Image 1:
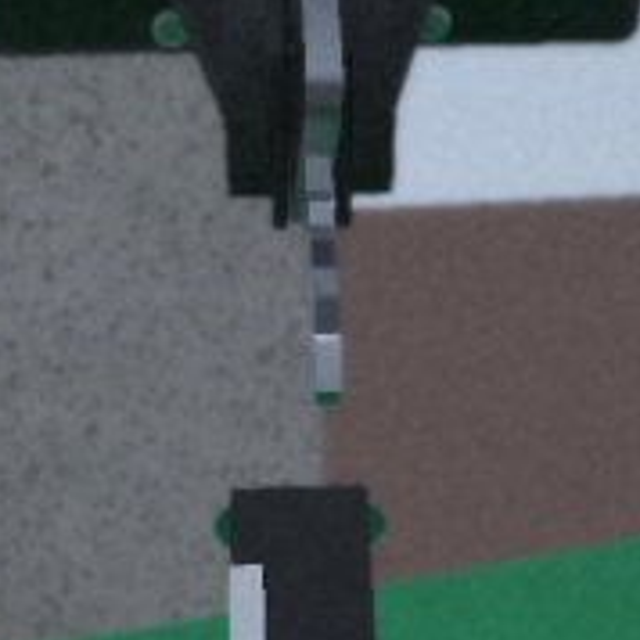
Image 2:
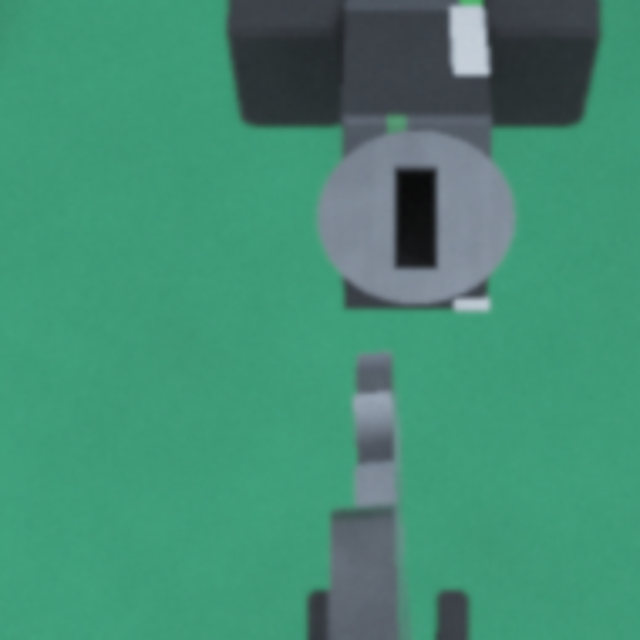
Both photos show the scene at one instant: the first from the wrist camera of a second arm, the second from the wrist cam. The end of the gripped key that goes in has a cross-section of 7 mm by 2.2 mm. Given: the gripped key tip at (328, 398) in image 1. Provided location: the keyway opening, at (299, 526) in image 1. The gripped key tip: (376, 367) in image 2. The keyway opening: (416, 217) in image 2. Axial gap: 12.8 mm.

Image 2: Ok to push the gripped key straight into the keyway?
Not yet. Twist the gripped key 5° clockwise, as seen from its back end. Move the gripped key 3 mm to the right and 3 mm nearer to the camera. Then guide it straight in.
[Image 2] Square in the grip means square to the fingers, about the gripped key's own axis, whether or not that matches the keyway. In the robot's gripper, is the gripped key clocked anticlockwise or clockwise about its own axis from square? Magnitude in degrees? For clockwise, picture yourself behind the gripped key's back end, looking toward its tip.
Anticlockwise, 5°
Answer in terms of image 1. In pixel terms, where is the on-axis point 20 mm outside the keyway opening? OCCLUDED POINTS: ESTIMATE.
(294, 307)
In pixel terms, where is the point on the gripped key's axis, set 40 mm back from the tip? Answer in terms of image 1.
(307, 41)
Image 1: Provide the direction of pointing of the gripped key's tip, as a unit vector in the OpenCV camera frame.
[0.05, 0.84, -0.54]
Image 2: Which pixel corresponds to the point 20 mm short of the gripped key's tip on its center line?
(381, 591)
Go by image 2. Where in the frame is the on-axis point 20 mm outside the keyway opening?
(420, 401)
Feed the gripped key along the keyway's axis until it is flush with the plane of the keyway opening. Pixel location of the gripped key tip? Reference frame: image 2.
(377, 253)
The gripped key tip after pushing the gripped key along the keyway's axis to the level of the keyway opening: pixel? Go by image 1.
(333, 541)
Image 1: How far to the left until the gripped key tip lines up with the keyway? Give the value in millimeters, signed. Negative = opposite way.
+3
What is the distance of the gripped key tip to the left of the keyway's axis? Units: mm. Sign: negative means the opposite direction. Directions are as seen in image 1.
-3
